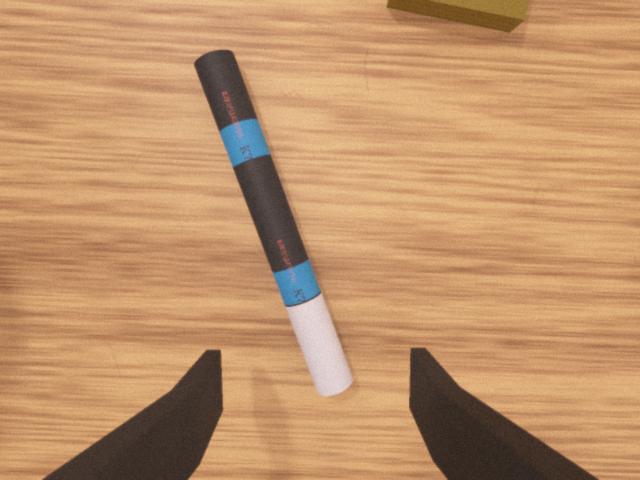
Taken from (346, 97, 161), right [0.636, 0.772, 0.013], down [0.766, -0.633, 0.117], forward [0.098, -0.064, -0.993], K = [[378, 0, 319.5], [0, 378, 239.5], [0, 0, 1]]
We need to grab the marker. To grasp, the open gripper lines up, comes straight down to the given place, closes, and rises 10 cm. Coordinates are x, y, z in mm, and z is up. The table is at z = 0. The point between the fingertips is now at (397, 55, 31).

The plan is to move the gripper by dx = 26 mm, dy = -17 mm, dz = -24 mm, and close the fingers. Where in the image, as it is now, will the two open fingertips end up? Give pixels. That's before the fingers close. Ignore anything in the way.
(245, 421) and (401, 419)

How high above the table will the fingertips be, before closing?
7 mm

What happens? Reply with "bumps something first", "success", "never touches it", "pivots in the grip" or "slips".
never touches it

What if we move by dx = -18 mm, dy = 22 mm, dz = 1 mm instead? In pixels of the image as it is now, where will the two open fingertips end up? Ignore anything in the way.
(235, 308) and (427, 306)

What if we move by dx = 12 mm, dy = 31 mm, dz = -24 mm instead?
(310, 330) and (471, 328)

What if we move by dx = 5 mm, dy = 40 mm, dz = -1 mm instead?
(317, 321) and (505, 319)

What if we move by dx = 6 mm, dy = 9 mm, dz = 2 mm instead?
(249, 380) and (440, 378)

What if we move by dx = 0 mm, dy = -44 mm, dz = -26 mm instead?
(161, 412) and (316, 410)

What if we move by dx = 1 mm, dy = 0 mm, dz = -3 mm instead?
(226, 378) and (409, 376)
